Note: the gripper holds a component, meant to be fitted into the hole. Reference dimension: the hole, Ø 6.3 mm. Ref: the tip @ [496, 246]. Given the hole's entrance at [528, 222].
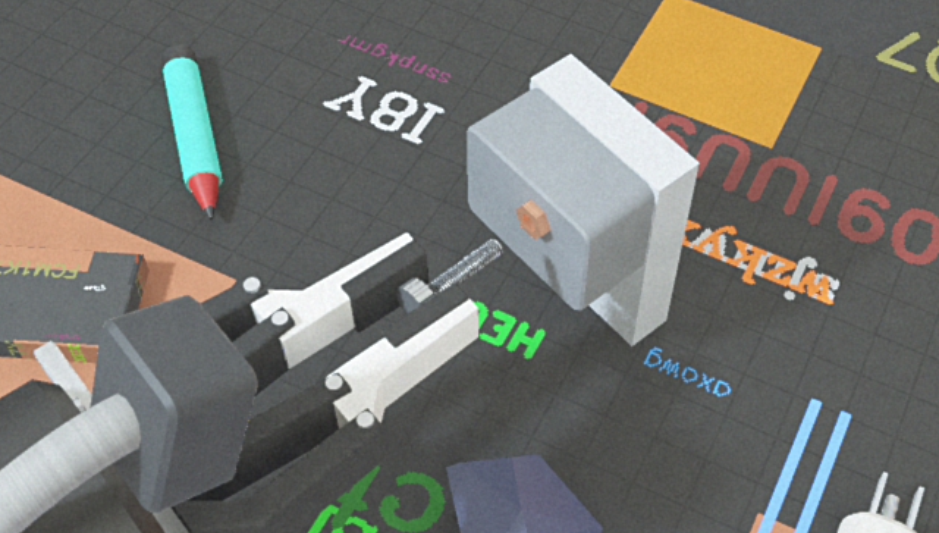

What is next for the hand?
Swing the component's rear end 4° away from the viewer, pivoting on its tip. Move the component 0.6 mm toward the top of the picture. Then guide it straight in.
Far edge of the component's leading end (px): [493, 248]
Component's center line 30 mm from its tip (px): [425, 297]
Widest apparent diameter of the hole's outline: 19 px
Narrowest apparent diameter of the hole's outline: 8 px
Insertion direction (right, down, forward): [0.74, -0.50, 0.45]
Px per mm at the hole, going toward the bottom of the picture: 3.1
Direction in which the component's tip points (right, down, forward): [0.69, -0.51, 0.51]
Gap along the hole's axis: 14.0 mm
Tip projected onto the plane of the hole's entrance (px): [529, 224]
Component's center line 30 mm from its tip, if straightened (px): [421, 296]
